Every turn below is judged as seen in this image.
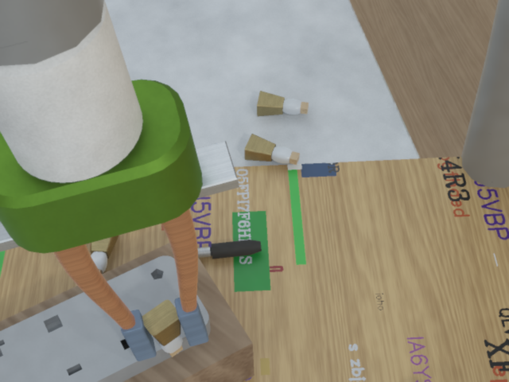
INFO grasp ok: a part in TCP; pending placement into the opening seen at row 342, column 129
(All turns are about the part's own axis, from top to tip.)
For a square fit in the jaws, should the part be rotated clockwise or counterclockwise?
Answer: clockwise
